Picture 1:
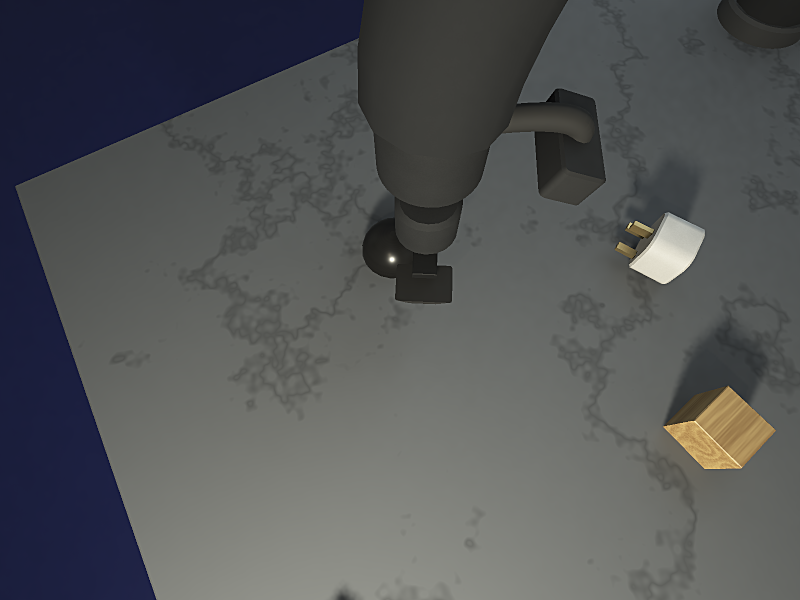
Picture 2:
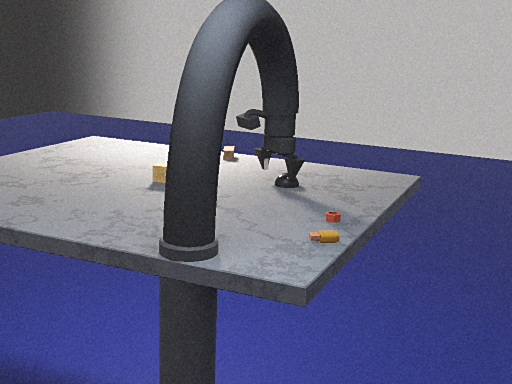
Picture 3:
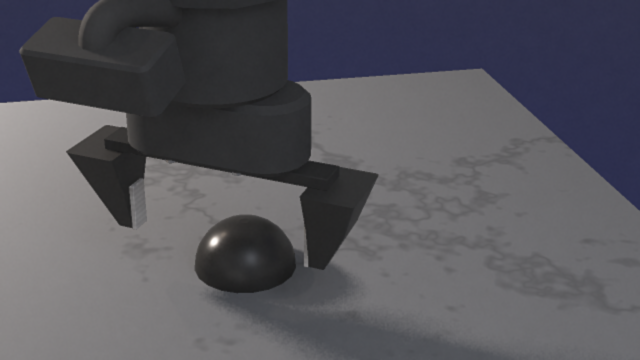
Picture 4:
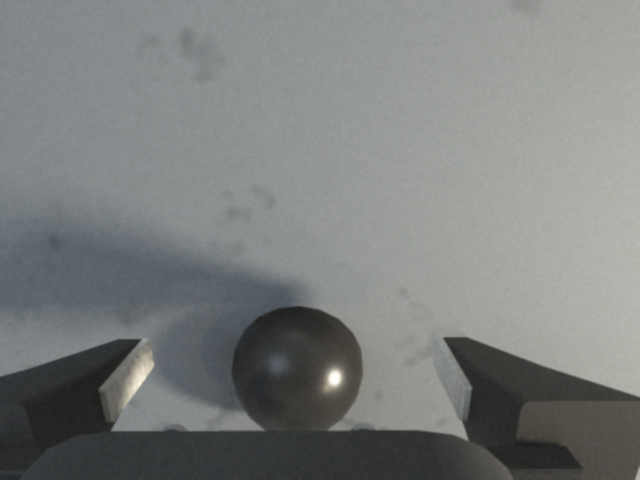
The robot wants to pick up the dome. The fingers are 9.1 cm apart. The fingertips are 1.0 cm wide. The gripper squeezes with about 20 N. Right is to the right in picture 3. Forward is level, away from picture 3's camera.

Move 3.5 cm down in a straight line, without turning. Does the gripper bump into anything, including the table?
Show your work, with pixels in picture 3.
Path of the gripper's tip: (222, 243) to (224, 301)
Height above the table: 2.7 cm to -0.8 cm
After 2.8 cm, a finger hits the table at (307, 314).
Answer: Yes.
